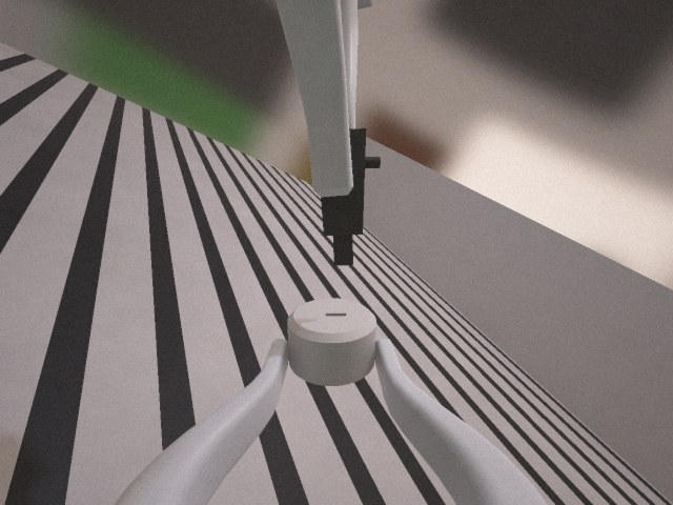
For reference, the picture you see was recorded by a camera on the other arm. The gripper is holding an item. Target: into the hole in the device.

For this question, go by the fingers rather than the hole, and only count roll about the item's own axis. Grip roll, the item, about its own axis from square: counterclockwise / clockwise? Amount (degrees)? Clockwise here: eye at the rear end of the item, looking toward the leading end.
counterclockwise, 12°

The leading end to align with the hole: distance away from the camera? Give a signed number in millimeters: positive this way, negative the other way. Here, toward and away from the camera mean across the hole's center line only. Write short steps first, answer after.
Leading end at (343, 265), hole at (335, 314)
Gap along the axis ≈ 16.4 mm
Pushed straight in, it lands at (342, 313)
Its miss has a component of 0.9 px away from the camera
Scale that way ≈ 1.4 px/mm
Offset = 0.9 / 1.4 = 0.6 mm
So: -0.6

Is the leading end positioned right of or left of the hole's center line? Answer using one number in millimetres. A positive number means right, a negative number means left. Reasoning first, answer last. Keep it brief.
Leading end at (343, 265), hole at (335, 314)
Gap along the axis ≈ 16.4 mm
Pushed straight in, it lands at (342, 313)
Its miss has a component of 7.3 px right
Scale that way ≈ 3.09 px/mm
Offset = 7.3 / 3.09 = 2.4 mm
So: 2.4

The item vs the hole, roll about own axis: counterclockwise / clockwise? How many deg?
counterclockwise, 1°

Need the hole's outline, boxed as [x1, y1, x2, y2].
[325, 313, 345, 315]

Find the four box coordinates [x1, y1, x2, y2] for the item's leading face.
[334, 264, 353, 266]

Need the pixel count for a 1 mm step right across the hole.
3.1

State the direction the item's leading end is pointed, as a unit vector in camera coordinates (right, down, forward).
[0.03, 0.96, 0.27]

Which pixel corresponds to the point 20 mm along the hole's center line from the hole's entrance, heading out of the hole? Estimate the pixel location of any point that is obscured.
(336, 254)

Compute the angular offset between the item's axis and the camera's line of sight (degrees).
72°

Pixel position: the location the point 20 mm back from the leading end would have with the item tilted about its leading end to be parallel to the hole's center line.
(344, 199)
